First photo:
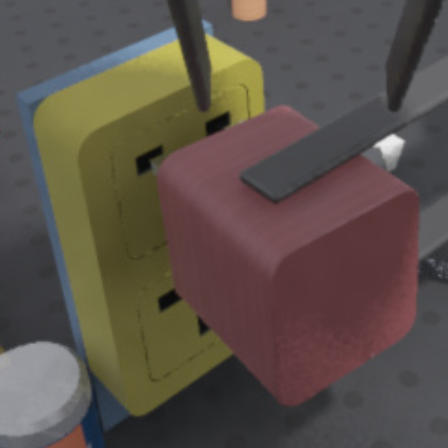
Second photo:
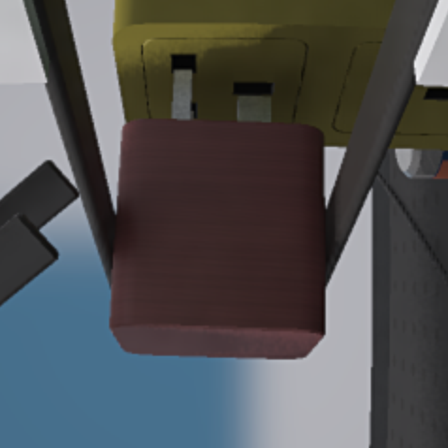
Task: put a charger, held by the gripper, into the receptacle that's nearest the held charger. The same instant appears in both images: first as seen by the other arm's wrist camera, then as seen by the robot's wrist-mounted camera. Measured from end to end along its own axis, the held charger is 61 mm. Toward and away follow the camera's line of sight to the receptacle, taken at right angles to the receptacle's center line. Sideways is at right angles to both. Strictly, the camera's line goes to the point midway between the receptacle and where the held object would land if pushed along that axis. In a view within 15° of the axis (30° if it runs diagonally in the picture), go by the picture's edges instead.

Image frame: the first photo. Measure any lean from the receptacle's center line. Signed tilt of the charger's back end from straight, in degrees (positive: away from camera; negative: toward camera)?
-4.8°
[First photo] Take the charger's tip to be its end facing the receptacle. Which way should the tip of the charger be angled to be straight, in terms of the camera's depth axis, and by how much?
Toward the camera, 4.8°
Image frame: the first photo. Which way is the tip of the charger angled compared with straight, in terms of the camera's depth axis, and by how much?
Away from the camera, 4.8°
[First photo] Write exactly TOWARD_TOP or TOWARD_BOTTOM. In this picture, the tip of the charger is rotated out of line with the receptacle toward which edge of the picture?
TOWARD_TOP
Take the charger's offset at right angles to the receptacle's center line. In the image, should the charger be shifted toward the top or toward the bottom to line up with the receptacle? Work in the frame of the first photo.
Toward the bottom
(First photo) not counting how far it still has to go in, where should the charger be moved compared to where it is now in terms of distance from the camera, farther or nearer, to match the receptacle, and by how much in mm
nearer, 1 mm
